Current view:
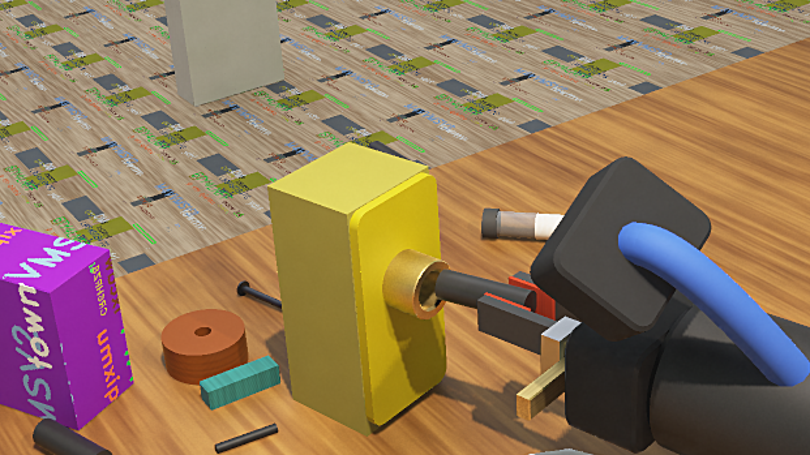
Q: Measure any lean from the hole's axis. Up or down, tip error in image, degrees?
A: Down 6°
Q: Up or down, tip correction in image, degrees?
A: Up 6°
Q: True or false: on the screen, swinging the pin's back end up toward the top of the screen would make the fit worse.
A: True
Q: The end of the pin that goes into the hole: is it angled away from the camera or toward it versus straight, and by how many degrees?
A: Toward the camera, 7°
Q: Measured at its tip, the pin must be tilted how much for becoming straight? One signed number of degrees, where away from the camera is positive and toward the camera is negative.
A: +7°
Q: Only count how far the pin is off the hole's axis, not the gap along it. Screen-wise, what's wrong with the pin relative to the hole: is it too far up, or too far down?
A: It's too far up on the screen.
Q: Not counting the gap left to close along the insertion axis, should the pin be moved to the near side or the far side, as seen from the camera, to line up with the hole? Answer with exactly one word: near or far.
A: near
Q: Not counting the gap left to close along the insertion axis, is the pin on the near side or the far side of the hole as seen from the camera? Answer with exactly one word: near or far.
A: far
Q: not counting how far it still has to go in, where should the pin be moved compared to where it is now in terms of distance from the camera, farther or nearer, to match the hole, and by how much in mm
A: nearer, 3.5 mm
